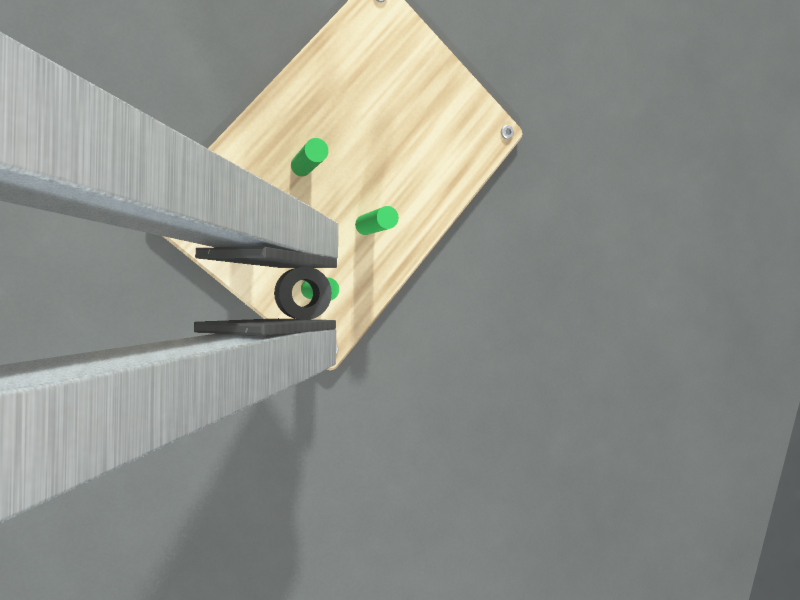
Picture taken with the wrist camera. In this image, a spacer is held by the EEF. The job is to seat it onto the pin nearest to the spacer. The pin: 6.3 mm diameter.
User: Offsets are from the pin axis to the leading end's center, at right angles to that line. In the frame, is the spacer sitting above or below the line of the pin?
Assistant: Below
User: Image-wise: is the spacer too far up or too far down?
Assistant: Too far down
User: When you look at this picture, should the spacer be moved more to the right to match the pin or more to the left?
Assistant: right
